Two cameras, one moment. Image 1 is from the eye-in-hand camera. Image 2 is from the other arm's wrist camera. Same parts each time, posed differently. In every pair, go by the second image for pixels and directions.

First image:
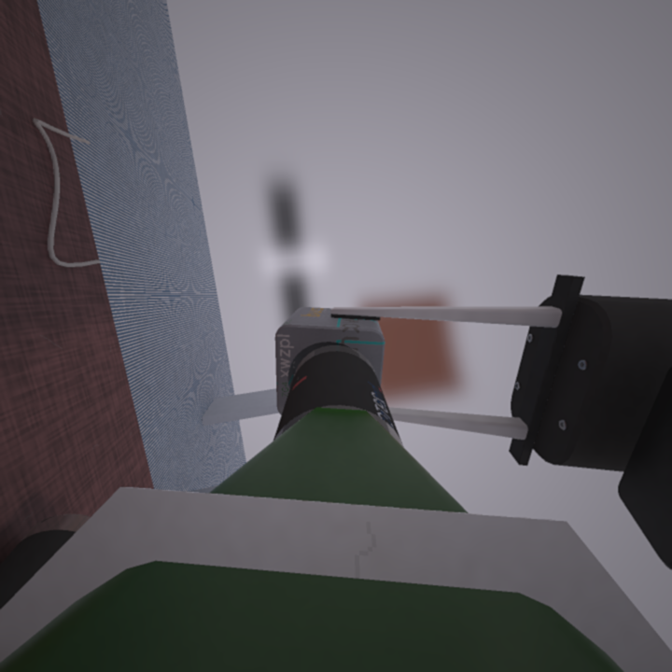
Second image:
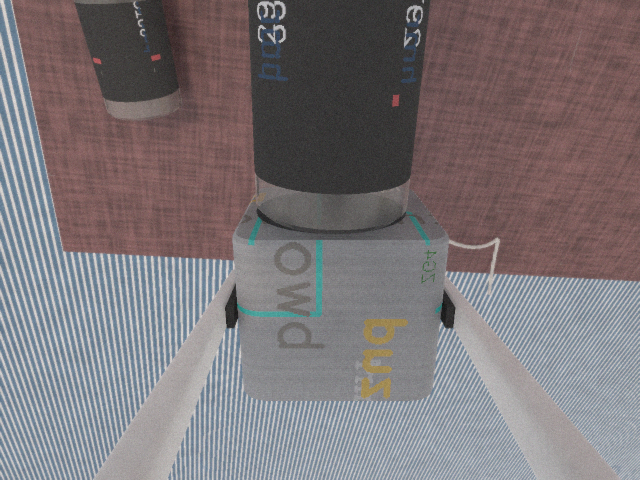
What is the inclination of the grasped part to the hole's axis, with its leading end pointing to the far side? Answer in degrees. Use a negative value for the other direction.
4
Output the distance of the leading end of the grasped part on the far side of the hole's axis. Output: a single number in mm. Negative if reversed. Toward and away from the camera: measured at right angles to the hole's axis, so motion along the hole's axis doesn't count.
-3.4
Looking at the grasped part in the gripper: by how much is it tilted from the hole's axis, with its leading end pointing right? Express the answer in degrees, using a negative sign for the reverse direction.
-1
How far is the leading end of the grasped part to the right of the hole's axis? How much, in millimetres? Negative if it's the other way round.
0.0
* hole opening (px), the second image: [330, 208]
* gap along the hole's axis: 1.6 mm

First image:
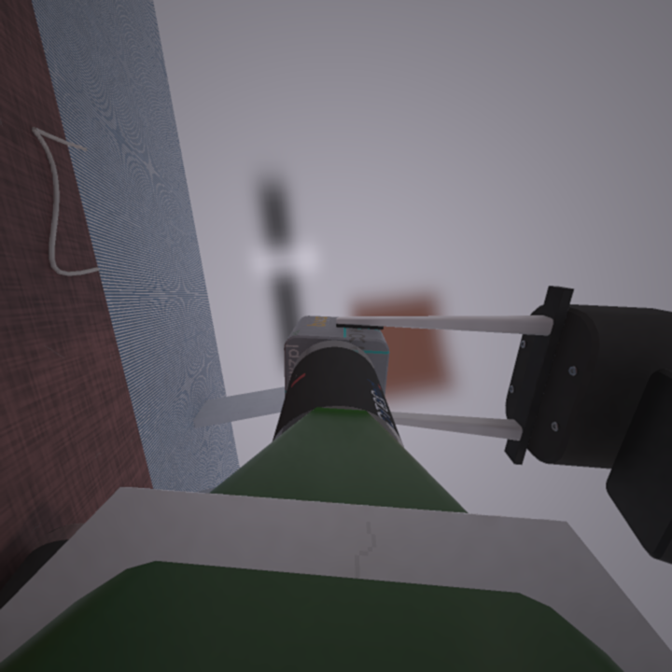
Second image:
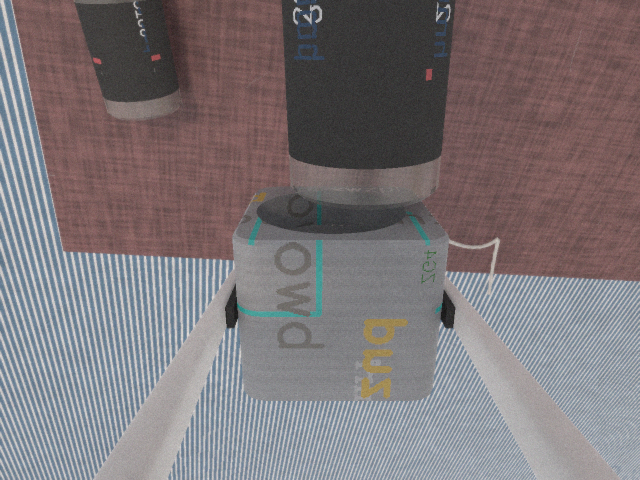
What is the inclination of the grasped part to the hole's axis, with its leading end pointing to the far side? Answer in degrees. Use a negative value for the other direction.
3
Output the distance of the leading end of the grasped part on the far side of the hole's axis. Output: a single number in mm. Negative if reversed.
2.1
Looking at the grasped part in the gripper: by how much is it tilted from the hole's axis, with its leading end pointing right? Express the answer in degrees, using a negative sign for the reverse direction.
1
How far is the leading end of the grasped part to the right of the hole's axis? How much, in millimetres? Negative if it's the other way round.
9.6
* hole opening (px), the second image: [330, 208]
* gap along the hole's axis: 6.3 mm
